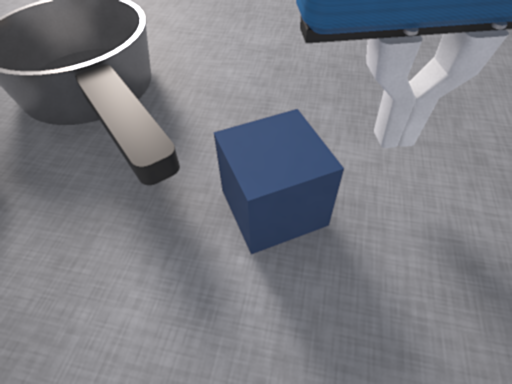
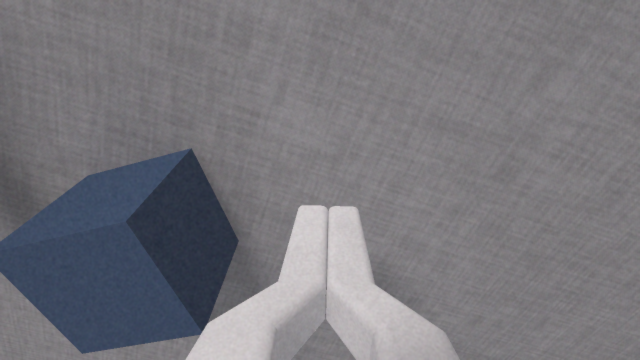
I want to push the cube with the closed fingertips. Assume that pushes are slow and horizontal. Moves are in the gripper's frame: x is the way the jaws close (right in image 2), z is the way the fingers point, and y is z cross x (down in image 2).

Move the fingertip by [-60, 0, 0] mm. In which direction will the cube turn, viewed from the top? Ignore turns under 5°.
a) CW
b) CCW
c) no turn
b

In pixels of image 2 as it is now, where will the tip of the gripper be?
[135, 219]

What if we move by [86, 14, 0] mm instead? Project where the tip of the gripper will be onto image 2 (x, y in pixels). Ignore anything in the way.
[595, 268]

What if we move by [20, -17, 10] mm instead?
[395, 164]

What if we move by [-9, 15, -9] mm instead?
[297, 284]

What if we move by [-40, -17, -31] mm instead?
[134, 248]

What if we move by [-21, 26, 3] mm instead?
[266, 277]

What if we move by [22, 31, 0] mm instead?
[389, 299]
